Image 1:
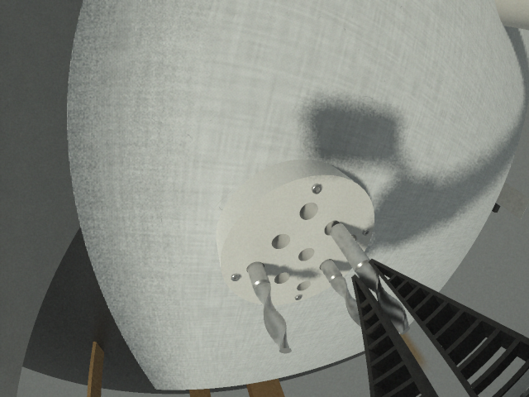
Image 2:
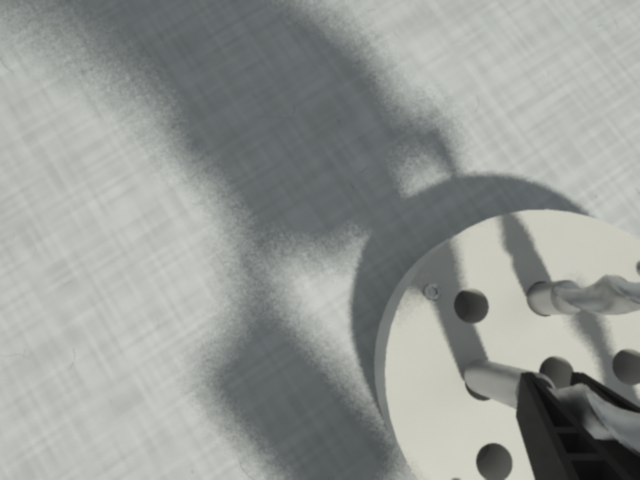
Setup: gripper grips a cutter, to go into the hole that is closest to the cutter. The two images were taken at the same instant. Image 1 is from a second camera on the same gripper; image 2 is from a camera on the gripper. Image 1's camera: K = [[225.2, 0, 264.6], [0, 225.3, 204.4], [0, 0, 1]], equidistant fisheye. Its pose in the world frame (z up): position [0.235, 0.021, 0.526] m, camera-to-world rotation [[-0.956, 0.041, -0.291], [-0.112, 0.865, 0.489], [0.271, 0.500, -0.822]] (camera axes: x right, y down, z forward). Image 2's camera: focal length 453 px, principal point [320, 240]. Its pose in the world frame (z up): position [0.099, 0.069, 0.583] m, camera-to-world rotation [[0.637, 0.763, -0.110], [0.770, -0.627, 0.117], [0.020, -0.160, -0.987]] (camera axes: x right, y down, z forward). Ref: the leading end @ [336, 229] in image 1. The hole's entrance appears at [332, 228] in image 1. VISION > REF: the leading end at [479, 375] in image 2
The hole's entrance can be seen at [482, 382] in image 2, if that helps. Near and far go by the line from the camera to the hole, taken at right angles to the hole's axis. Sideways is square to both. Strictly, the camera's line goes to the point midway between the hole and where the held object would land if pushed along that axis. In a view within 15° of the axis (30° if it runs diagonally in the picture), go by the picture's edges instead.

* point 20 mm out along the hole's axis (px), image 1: [348, 247]
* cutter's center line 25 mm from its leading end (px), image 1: [355, 255]
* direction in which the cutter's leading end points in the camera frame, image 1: [-0.23, -0.54, 0.81]
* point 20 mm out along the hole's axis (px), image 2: [508, 392]
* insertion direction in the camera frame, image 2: [-0.02, 0.16, 0.99]
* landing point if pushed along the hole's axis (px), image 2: [477, 375]
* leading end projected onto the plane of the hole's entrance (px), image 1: [335, 228]
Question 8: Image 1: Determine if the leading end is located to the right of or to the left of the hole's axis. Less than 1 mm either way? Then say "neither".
right
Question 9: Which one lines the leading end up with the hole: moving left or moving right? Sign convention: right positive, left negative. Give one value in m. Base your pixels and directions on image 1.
-0.002
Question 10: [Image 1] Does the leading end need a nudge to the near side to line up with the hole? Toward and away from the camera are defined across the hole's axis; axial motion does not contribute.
yes
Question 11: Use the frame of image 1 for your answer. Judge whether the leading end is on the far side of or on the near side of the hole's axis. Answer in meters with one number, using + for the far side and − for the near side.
0.002
